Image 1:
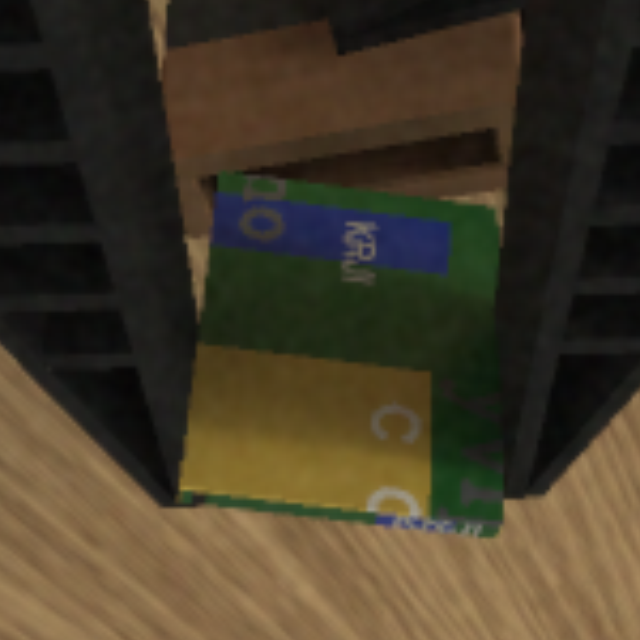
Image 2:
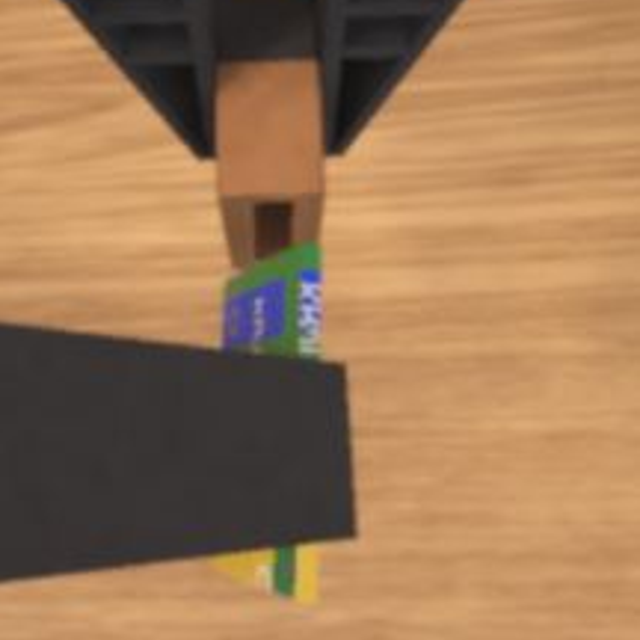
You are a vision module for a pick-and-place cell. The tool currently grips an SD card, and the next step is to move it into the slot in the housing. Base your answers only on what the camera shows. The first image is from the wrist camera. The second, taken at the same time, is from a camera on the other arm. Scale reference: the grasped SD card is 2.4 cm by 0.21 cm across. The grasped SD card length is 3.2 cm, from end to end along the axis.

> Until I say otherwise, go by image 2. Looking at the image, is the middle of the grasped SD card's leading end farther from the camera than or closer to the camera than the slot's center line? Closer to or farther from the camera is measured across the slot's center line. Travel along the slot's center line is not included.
Closer
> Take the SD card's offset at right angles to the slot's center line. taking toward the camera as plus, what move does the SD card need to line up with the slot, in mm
-1 mm
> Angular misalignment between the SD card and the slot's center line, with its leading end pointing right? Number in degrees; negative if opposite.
3.0
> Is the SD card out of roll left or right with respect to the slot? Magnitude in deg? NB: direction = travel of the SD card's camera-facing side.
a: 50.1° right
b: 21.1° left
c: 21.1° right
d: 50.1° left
c
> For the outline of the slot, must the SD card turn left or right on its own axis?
Left
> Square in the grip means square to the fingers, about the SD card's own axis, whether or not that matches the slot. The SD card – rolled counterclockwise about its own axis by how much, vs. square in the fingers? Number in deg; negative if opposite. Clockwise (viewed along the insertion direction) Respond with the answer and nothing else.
-9.5
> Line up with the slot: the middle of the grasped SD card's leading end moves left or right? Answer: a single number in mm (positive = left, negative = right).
-1
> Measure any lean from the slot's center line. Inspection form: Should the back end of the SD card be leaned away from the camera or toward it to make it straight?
The back end should be leaned 2.3° toward the camera.
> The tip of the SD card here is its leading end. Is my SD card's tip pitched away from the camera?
No.
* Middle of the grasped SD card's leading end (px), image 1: [357, 196]
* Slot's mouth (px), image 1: [346, 173]
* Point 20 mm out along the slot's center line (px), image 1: [348, 362]
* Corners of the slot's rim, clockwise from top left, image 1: [196, 181], [493, 131], [499, 165], [210, 213]
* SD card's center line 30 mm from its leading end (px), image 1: [341, 491]
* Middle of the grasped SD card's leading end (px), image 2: [268, 263]
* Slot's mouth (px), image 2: [272, 236]
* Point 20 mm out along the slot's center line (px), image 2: [277, 424]
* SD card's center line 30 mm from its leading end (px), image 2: [260, 561]
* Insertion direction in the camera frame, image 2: [-0.01, -0.94, 0.34]
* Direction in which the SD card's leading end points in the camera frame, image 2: [0.04, -0.95, 0.30]
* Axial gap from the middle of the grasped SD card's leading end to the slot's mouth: 3 mm
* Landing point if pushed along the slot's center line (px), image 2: [267, 234]
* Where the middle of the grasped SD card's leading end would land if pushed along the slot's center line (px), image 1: [357, 167]
